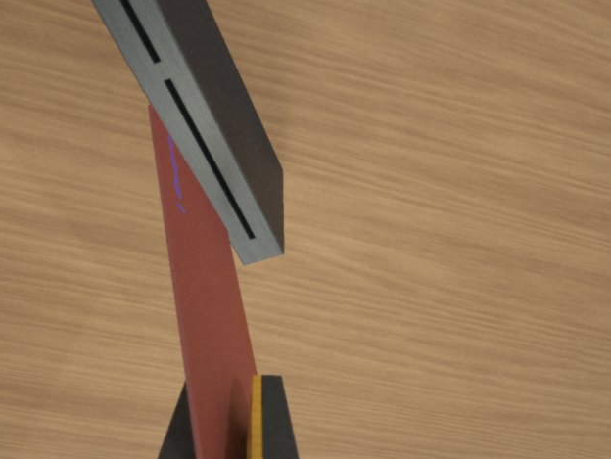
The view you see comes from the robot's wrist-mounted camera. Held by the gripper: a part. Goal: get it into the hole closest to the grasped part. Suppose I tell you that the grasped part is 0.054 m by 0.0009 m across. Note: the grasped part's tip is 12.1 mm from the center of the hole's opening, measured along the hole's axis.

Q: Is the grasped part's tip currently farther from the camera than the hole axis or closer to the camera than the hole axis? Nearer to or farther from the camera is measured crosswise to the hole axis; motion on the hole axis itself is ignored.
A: Closer

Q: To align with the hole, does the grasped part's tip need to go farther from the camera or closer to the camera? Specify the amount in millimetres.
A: Farther, 4 mm

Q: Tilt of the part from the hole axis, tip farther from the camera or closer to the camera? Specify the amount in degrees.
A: Closer, 14°

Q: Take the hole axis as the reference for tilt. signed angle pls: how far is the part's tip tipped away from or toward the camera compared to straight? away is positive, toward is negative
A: -14°

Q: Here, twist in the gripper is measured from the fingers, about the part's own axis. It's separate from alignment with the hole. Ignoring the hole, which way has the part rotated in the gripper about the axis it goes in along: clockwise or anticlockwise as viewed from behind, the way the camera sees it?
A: anticlockwise

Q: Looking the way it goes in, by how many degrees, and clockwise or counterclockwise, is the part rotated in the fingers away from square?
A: It's rotated 19° counterclockwise away from square.

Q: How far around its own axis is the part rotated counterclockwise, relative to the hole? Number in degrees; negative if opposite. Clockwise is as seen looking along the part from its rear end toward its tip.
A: -5

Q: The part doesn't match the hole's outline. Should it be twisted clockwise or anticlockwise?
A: anticlockwise

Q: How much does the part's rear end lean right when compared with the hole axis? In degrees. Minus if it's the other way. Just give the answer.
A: 15

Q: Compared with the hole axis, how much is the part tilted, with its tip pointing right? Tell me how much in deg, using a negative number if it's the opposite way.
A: -15

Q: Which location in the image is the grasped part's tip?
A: [193, 176]

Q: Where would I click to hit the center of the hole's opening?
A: [214, 167]

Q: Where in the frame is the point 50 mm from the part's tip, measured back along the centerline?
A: [226, 360]

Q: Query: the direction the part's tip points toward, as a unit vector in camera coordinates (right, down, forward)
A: [-0.24, -0.81, 0.53]

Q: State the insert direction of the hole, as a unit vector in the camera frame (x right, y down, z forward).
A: [-0.04, -0.64, 0.77]

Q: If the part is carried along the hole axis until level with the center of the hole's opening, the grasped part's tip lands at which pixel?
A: [198, 150]

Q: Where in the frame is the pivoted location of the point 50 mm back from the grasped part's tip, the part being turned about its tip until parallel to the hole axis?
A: [165, 327]
